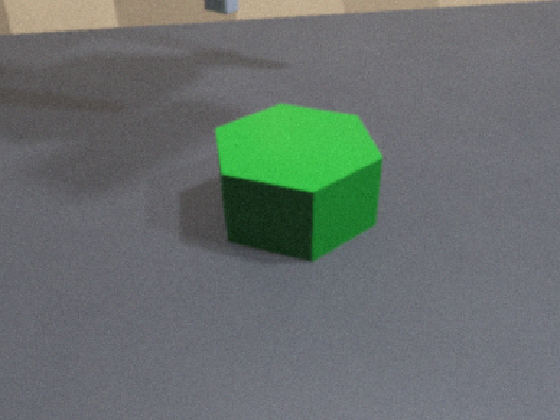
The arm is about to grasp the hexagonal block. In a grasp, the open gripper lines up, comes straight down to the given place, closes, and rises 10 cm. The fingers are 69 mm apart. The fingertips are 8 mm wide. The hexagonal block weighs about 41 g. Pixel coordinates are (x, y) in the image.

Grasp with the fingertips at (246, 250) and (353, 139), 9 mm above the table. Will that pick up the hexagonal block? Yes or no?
Yes
